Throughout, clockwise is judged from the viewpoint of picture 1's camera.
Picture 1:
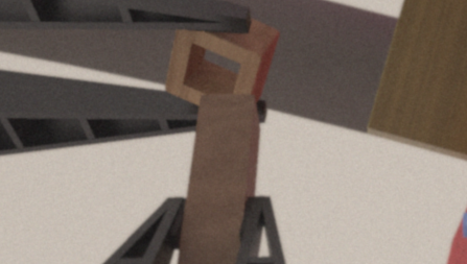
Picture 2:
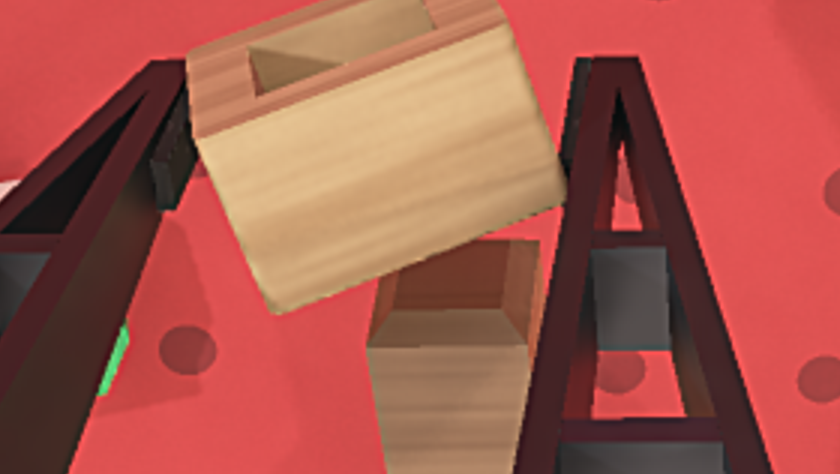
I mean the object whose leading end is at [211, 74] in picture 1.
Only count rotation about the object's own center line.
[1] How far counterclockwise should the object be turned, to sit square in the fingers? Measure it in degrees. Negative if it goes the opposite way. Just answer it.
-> 16
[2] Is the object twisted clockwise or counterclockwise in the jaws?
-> clockwise
